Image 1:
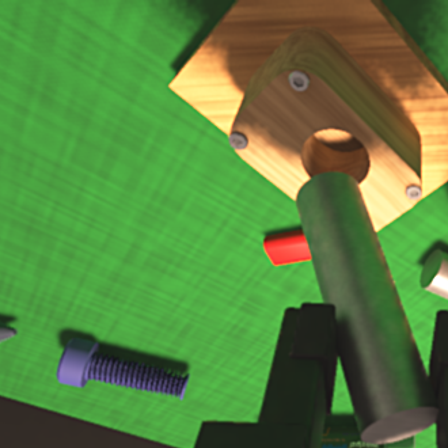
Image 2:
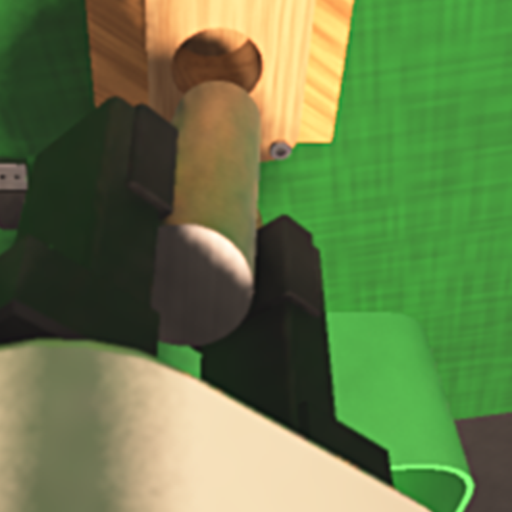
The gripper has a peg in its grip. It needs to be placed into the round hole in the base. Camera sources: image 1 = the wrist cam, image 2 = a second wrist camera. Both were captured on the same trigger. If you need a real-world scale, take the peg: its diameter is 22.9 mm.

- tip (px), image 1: (328,197)
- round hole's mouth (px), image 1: (335,161)
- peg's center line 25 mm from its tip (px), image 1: (346,252)
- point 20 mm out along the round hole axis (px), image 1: (330,194)
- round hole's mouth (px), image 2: (217,68)
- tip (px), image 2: (217,123)
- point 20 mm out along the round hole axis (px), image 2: (221,110)
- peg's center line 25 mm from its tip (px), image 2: (210,156)
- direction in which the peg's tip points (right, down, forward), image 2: [0.05, -0.40, 0.92]
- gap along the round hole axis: 23.9 mm
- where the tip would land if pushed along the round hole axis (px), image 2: (212,72)
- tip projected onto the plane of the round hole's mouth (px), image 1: (335,157)
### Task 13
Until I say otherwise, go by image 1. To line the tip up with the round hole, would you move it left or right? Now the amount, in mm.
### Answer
0.4 mm right
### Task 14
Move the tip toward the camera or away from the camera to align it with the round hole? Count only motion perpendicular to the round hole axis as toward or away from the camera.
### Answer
away
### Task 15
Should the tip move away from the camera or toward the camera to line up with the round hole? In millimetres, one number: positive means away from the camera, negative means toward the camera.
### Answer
1.8
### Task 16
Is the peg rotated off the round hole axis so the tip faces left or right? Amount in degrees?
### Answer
20.0° left
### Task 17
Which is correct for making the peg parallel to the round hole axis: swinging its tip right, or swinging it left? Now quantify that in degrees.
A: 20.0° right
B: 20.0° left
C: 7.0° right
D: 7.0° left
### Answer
A
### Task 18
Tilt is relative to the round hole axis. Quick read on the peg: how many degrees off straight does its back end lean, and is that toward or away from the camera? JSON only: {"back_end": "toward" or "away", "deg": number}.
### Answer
{"back_end": "away", "deg": 4.6}
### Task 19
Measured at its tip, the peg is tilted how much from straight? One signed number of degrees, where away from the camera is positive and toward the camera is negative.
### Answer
-4.6°
